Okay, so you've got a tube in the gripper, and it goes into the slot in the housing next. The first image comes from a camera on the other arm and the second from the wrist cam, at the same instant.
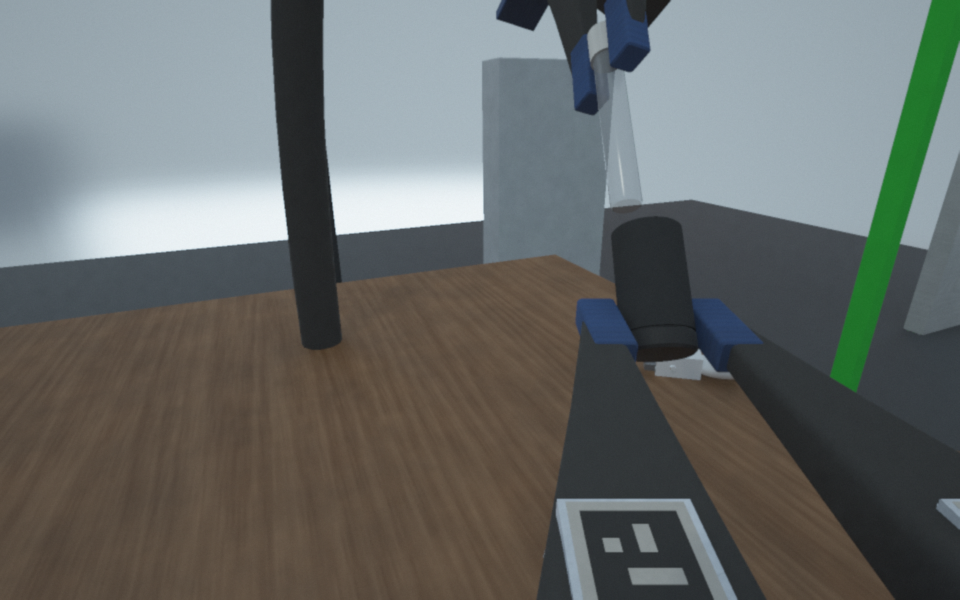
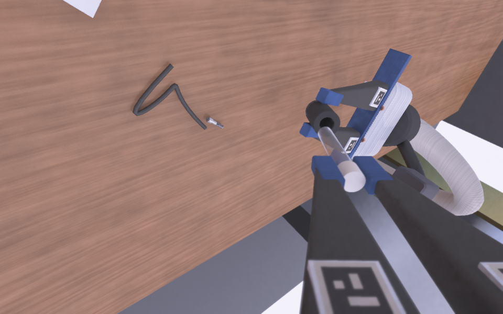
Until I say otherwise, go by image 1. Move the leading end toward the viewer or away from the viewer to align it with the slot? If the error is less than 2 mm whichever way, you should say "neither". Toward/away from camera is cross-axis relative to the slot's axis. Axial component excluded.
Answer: neither

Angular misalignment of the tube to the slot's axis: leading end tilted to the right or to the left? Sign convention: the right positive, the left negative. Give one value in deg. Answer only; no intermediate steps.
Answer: 1
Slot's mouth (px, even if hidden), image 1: x=645, y=231
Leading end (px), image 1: x=626, y=206
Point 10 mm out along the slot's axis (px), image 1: x=641, y=198
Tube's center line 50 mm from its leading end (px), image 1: x=607, y=61
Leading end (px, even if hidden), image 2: x=324, y=132
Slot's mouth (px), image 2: x=326, y=124
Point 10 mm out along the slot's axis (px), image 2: x=330, y=129
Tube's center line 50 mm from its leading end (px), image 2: x=346, y=170
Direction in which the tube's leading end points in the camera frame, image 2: [0.03, -0.44, 0.90]
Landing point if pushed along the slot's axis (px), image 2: x=321, y=128
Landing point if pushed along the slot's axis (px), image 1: x=629, y=235

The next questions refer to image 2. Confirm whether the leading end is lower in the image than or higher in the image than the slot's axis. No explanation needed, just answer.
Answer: Lower
